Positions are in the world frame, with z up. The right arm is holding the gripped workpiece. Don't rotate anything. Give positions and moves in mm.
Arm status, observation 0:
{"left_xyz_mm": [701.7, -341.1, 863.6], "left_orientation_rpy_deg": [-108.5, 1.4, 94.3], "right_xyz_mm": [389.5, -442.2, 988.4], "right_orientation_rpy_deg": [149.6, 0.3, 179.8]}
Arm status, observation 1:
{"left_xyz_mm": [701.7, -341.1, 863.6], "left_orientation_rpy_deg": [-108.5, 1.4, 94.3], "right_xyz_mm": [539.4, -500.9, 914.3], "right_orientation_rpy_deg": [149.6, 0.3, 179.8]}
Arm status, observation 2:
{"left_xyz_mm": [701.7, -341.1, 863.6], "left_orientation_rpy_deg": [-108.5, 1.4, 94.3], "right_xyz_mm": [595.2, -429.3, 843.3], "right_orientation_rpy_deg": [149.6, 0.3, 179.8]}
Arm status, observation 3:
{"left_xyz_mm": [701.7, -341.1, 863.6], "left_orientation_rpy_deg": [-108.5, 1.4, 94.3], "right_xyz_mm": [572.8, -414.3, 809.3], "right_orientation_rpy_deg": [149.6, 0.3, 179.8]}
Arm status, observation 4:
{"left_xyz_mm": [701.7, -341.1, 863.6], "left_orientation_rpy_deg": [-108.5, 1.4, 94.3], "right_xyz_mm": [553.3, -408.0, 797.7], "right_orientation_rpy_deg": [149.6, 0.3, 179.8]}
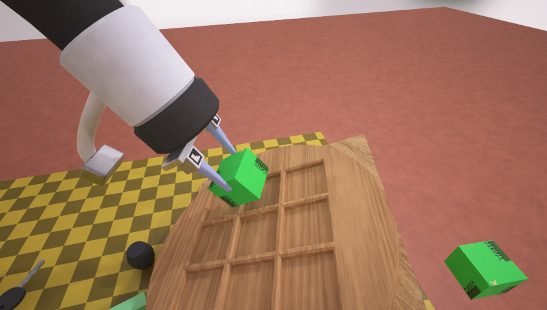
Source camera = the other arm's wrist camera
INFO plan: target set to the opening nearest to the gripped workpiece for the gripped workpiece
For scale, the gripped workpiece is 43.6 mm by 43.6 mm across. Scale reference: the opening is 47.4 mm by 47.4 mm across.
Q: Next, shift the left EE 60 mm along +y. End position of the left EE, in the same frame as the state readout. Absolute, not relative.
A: [701.7, -281.1, 863.6]

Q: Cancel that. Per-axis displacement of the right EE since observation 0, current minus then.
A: [163.8, 34.2, -190.7]

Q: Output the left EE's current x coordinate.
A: 701.7
